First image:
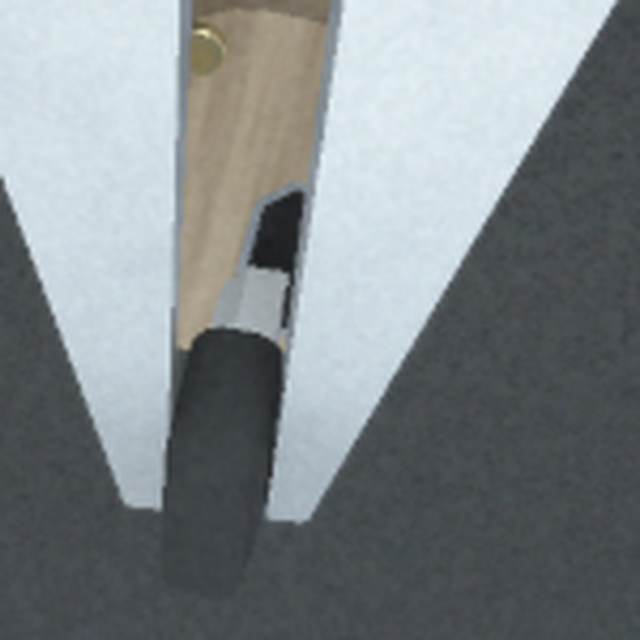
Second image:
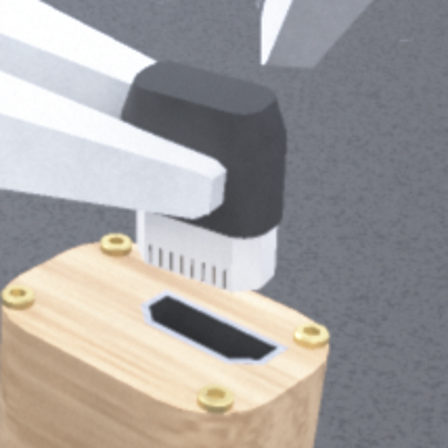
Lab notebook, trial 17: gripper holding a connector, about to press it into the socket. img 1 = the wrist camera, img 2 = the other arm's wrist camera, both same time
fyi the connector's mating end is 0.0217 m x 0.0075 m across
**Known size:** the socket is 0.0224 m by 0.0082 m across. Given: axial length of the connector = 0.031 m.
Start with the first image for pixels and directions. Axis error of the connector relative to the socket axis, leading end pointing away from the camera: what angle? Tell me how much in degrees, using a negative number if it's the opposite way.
1
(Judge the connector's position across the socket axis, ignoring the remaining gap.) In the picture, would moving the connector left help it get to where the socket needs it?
No
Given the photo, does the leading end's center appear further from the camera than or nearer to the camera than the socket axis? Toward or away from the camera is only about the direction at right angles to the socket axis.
Nearer
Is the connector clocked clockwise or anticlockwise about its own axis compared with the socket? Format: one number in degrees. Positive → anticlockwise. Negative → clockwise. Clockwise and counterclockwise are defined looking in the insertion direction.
8
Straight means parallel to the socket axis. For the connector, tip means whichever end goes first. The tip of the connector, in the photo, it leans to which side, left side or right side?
right
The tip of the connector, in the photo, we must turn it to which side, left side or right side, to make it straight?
left
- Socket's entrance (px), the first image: (282, 260)
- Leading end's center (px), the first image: (249, 335)
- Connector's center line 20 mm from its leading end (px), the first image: (220, 463)
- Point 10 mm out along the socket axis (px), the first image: (277, 321)
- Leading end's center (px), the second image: (199, 266)
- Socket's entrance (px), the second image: (206, 330)
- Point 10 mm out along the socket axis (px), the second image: (211, 277)
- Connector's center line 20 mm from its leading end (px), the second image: (202, 155)
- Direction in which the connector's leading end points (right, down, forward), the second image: [0.07, 0.80, 0.60]
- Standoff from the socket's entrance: 13.2 mm
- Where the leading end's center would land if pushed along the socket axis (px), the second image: (192, 338)
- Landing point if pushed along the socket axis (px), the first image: (256, 254)
